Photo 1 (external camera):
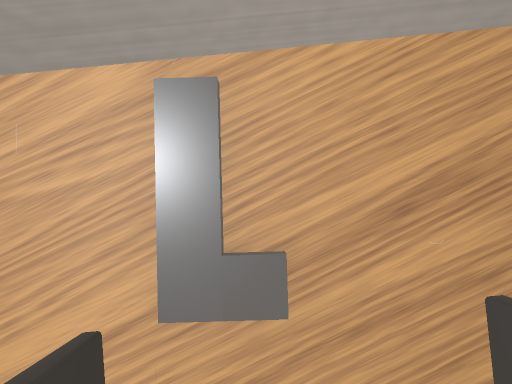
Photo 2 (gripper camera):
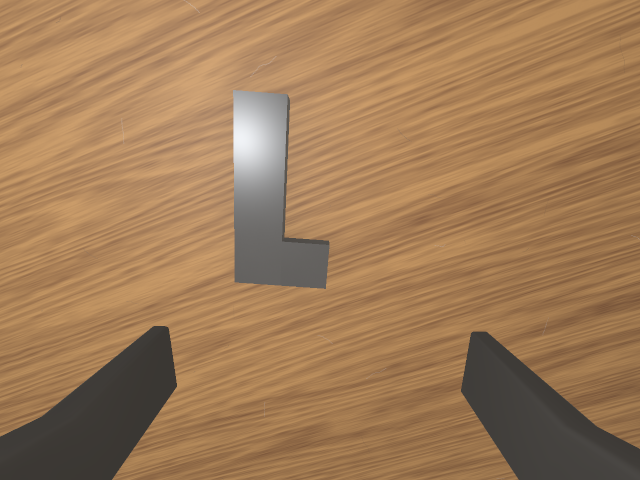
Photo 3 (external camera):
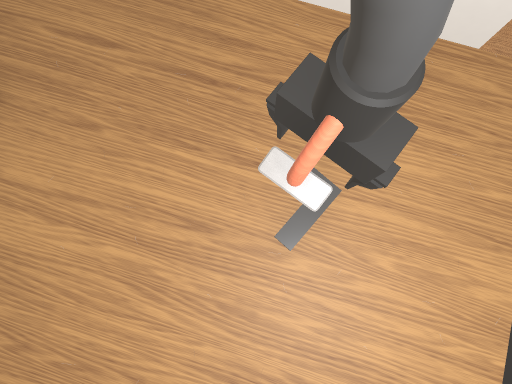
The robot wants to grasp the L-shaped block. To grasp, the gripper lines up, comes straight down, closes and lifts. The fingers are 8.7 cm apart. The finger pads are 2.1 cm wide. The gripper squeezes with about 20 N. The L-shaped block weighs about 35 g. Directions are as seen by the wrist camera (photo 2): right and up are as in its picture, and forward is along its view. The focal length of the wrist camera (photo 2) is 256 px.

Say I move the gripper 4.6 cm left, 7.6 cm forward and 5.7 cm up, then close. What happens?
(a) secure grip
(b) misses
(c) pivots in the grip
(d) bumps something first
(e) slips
a

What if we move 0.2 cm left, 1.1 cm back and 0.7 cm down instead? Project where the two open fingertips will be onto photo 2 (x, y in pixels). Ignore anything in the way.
(140, 407) and (483, 413)

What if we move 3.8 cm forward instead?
(221, 319) and (417, 323)

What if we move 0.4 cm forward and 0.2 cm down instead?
(181, 358) and (459, 363)

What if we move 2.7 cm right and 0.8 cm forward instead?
(268, 347) and (533, 351)
